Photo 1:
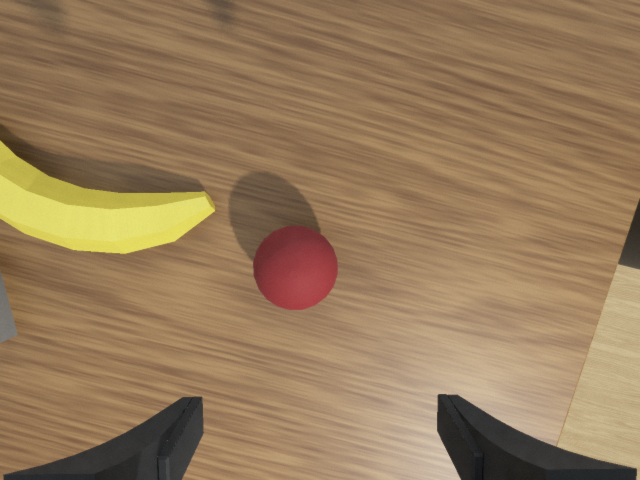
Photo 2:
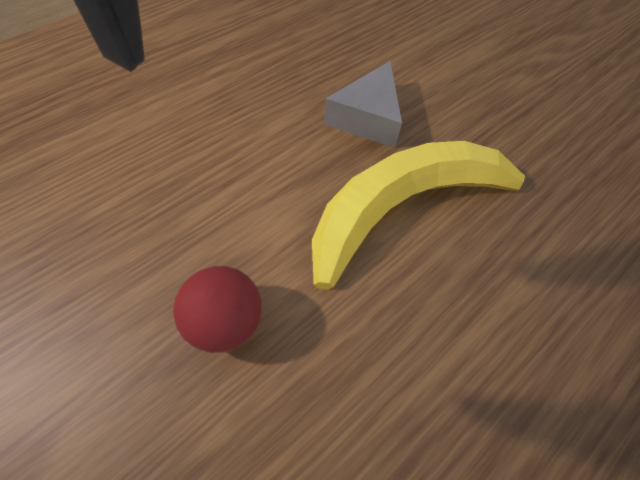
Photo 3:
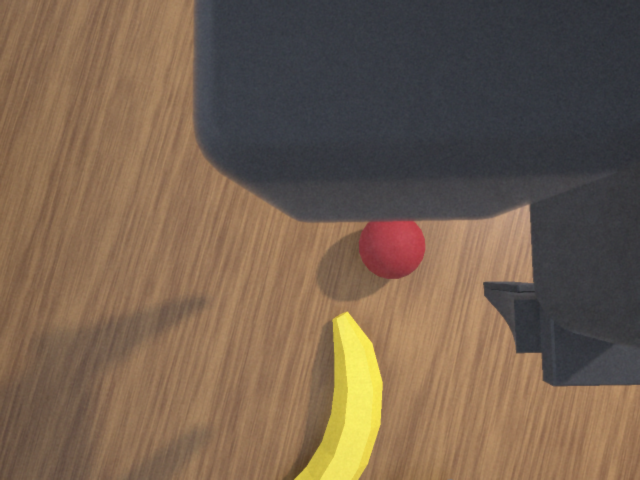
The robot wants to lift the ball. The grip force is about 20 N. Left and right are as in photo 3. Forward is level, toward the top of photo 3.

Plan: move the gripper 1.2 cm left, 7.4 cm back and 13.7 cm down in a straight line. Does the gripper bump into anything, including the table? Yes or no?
Yes
